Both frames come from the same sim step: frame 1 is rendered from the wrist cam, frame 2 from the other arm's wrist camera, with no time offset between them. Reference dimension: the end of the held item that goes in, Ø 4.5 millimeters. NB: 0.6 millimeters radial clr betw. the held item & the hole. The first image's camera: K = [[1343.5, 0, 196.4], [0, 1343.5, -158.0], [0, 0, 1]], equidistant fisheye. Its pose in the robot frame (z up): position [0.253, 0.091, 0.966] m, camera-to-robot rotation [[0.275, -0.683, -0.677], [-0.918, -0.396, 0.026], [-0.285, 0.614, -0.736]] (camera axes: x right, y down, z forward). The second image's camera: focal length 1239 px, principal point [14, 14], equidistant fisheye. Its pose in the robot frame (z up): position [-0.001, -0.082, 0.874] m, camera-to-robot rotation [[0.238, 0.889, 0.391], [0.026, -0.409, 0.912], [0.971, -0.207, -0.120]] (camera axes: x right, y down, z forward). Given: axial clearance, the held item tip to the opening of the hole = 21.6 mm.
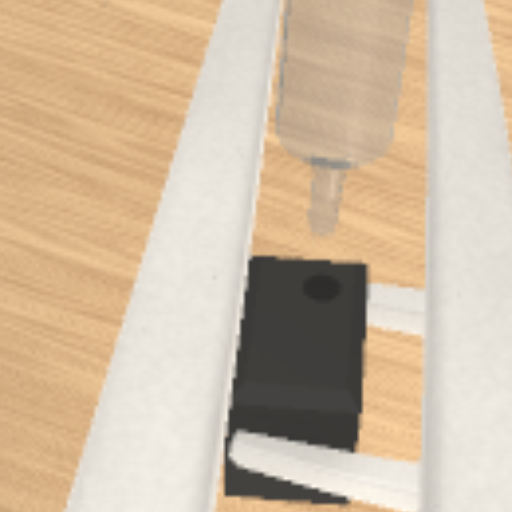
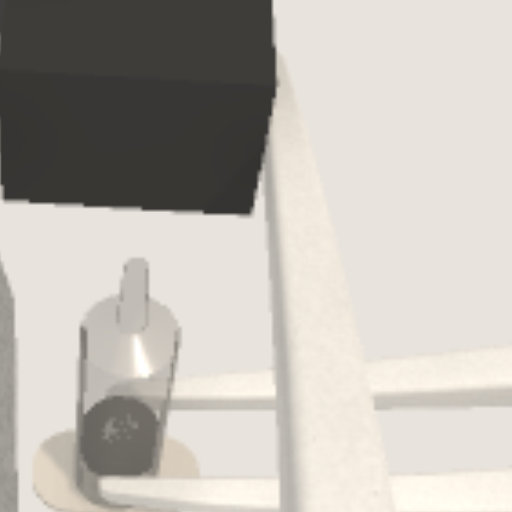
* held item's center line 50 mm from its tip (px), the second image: [119, 436]
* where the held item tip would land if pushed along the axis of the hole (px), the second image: [145, 172]
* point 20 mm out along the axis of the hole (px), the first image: [329, 191]
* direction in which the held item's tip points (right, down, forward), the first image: [-0.03, 0.89, 0.46]
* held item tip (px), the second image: [136, 267]
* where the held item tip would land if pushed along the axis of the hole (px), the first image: [314, 331]
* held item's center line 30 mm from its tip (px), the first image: [343, 51]
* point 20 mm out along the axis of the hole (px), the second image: [72, 260]
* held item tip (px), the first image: [322, 226]
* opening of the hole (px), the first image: [321, 287]
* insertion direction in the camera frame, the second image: [-0.03, -0.72, -0.70]
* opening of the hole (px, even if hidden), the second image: [73, 171]
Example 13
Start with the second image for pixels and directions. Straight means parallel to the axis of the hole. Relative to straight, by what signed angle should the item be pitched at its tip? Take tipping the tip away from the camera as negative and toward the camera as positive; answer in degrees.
+2°
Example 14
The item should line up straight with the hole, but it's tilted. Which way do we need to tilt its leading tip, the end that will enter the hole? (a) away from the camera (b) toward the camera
b
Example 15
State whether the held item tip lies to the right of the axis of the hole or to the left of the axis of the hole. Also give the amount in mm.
right, 9.1 mm
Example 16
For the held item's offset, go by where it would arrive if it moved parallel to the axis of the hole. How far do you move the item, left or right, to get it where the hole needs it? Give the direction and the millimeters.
9.1 mm left
